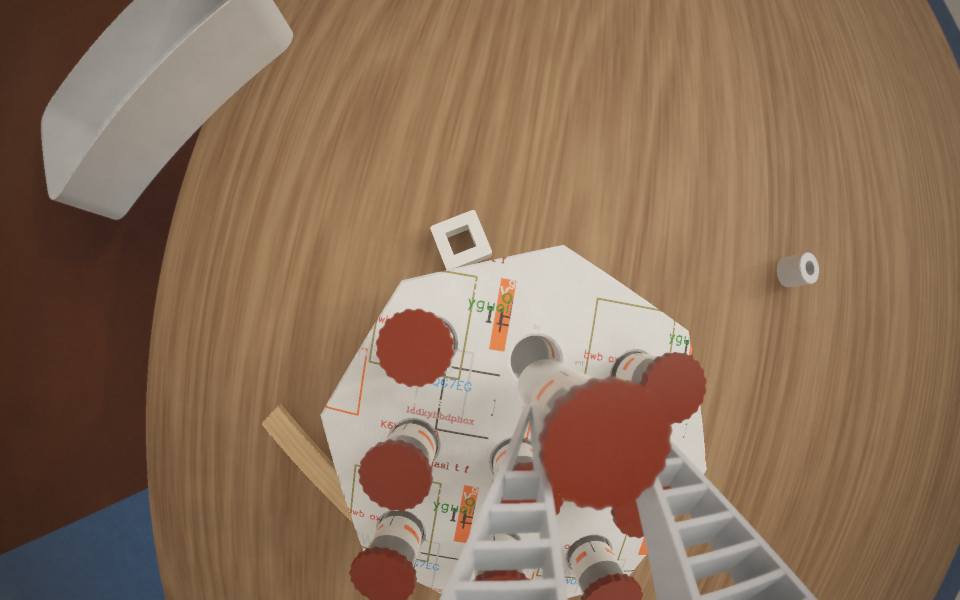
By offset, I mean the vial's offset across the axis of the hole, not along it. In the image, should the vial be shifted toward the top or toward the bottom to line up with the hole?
Toward the top
